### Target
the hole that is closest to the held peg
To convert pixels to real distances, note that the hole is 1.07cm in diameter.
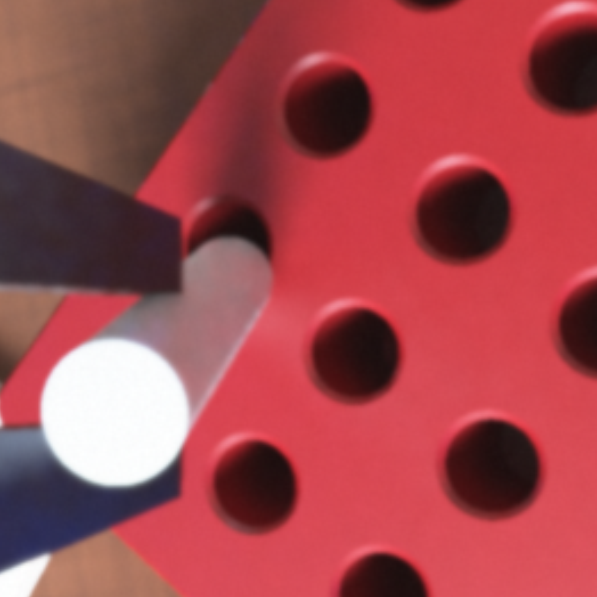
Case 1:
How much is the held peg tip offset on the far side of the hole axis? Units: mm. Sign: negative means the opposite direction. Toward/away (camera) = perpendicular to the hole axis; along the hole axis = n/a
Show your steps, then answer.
Leading end at (228, 281), hole at (224, 246)
Gap along the axis ≈ 1.7 mm
Pushed straight in, it lands at (234, 281)
Its miss has a component of 10.9 px towards the camera
Scale that way ≈ 7.82 px/mm
Offset = 10.9 / 7.82 = 1.4 mm
Final answer: -1.4

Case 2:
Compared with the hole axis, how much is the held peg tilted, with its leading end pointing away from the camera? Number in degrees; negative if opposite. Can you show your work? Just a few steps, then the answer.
Leading end at (228, 281)
50 mm back along its center line: (166, 352)
If it were straight, that would be at (18, 278)
The difference has a component of 139.3 px towards the camera
At about 10.16 px/mm, that's 139.3 / 10.16 = 13.7 mm
Its rear end leans asin(13.7 / 50) = 16° that way, so its leading end points away from the camera
Final answer: 16

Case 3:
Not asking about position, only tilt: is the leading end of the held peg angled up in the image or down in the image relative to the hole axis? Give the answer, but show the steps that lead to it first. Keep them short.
Leading end at (228, 281)
50 mm back along its center line: (166, 352)
If it were straight, that would be at (18, 278)
The difference has a component of 66.7 px down in the image
At about 11.39 px/mm, that's 66.7 / 11.39 = 5.9 mm
Its rear end leans asin(5.9 / 50) = 7° that way, so its leading end points up in the image
Final answer: Up

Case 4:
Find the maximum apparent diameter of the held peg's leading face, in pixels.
87

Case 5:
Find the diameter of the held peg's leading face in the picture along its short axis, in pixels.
86

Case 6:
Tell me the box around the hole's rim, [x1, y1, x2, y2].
[183, 201, 266, 290]

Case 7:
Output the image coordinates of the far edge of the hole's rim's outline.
(183, 244)

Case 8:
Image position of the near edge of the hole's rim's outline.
(266, 247)

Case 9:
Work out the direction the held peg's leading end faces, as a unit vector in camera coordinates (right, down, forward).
[0.17, -0.17, 0.97]

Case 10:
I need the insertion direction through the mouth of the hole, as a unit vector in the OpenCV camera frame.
[0.43, -0.04, 0.90]

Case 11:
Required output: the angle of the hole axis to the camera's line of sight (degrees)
22

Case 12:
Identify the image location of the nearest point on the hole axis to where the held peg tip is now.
(219, 245)
